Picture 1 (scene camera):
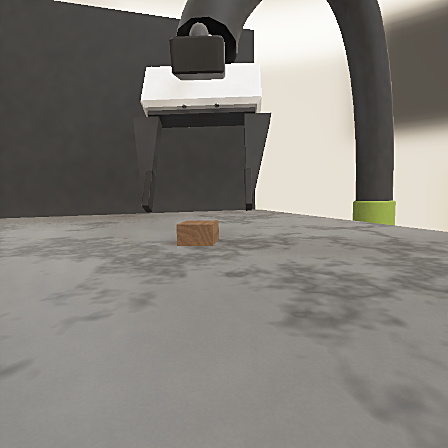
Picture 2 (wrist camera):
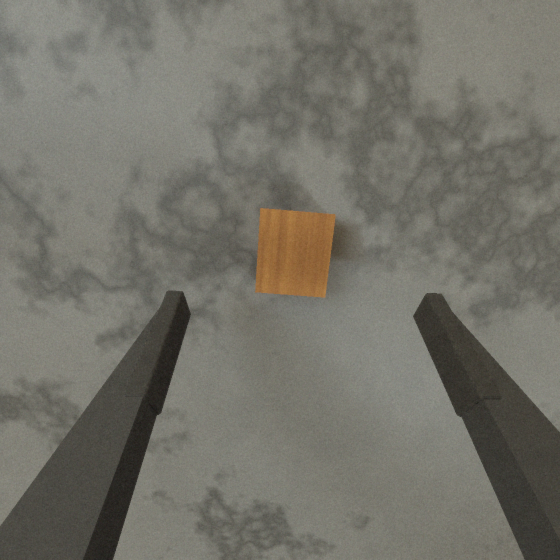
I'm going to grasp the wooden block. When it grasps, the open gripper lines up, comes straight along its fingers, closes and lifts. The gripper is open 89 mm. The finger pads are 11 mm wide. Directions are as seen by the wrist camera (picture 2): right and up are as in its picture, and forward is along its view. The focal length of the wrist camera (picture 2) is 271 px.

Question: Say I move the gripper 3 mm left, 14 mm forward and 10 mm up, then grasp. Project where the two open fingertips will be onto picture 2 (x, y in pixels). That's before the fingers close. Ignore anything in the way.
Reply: (192, 278) and (395, 280)

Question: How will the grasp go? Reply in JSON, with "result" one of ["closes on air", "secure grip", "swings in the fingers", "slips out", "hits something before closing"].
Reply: {"result": "secure grip"}

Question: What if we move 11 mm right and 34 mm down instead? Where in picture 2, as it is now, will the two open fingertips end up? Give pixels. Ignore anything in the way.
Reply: (215, 390) and (445, 392)

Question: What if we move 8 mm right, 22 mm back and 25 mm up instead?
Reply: (188, 226) and (480, 229)

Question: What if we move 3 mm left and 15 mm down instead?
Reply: (179, 342) and (409, 344)

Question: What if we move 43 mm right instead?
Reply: (299, 302) and (529, 304)
